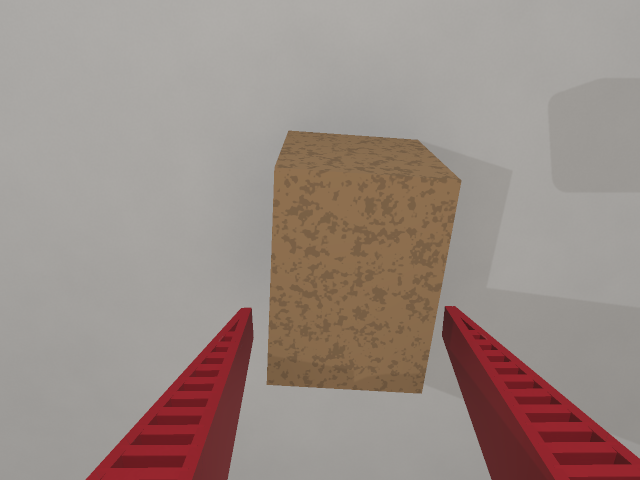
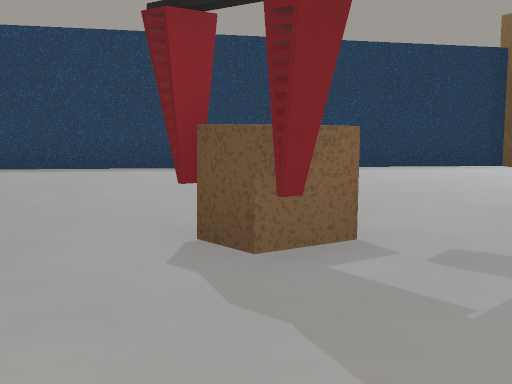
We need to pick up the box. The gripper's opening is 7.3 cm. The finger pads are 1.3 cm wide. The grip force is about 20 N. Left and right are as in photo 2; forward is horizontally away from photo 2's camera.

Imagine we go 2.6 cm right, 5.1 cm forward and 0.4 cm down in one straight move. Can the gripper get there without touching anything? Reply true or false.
false
